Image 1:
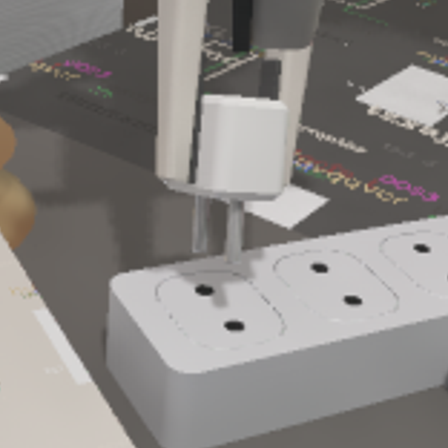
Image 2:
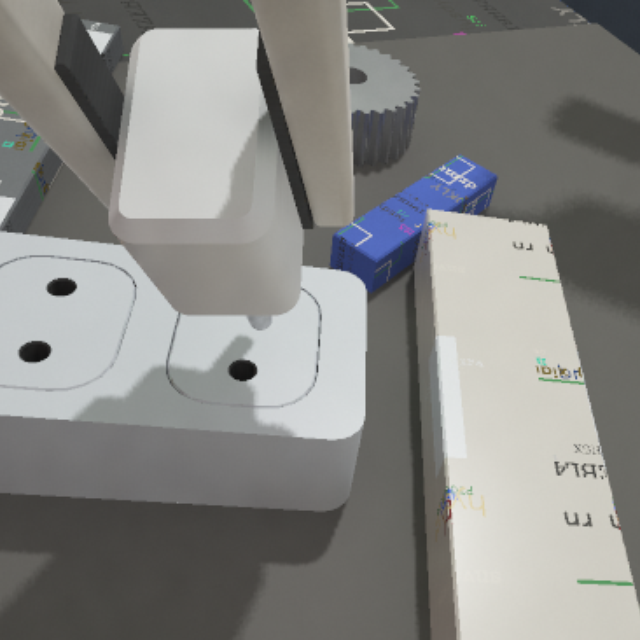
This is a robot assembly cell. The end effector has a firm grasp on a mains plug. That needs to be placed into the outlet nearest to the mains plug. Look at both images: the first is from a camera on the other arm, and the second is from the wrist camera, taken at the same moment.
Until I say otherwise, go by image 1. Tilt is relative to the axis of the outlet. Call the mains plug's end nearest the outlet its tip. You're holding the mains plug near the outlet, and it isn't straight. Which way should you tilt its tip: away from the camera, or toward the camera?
away
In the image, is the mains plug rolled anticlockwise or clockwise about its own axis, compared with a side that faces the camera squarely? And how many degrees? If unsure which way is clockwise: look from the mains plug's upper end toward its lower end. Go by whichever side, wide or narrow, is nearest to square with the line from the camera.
anticlockwise, 30 deg
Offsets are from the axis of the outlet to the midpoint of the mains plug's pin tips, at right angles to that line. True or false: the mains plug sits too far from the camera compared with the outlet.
False
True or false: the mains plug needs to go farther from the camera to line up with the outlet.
True
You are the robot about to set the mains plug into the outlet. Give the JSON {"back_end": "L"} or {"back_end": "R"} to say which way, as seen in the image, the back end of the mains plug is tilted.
{"back_end": "L"}
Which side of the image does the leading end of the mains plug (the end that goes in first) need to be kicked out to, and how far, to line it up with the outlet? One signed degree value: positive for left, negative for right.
3°
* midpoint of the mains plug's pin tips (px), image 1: (215,257)
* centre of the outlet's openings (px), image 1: (219,307)
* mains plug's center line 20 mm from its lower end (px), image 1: (220,185)
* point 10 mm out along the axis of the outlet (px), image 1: (223,278)
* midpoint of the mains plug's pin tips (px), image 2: (264,276)
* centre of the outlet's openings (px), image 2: (248,337)
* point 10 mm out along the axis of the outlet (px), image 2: (247,303)
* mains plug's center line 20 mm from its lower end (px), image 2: (239,220)
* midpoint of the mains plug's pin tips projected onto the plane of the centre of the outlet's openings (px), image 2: (264,339)
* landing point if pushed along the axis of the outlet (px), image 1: (208,309)
